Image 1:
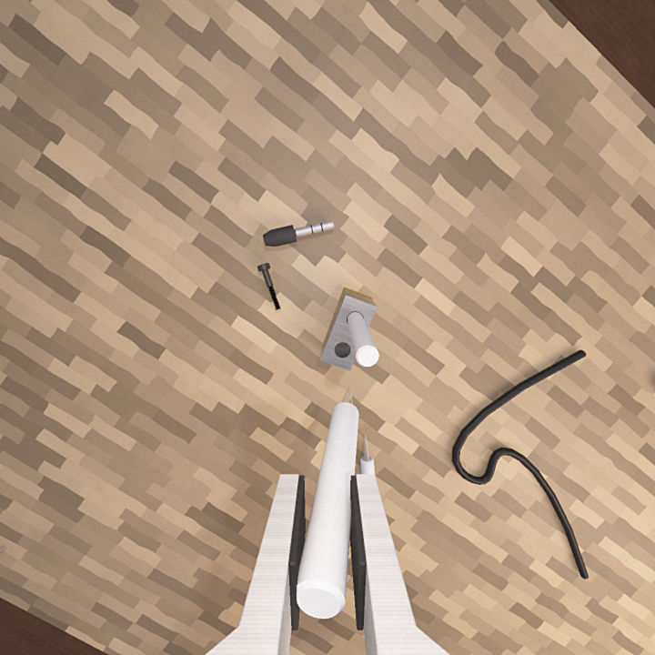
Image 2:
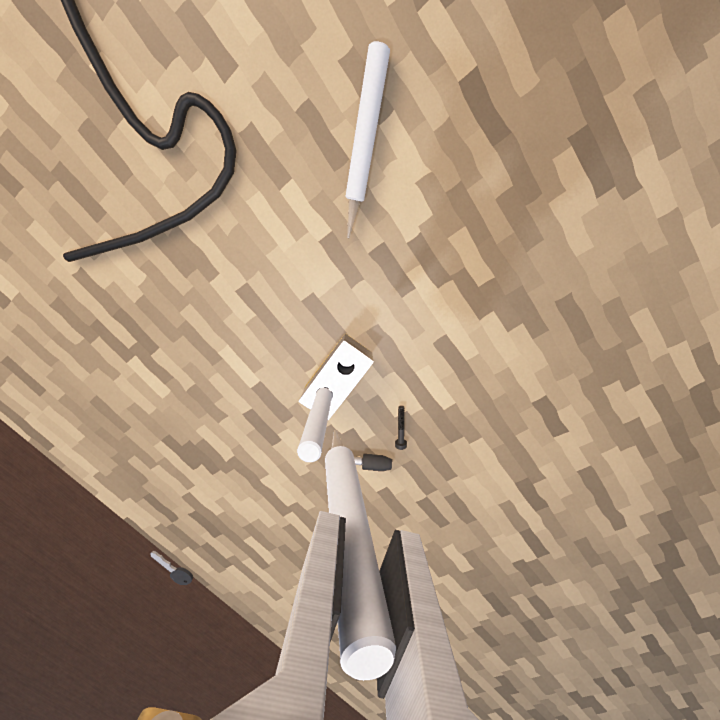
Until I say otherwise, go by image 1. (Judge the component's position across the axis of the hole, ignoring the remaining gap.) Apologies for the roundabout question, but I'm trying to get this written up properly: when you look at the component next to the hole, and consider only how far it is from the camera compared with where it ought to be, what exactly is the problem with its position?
It's too close to the camera

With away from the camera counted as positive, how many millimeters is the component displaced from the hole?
-7.5 mm

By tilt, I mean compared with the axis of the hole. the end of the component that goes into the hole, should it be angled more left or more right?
left

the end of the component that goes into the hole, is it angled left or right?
right
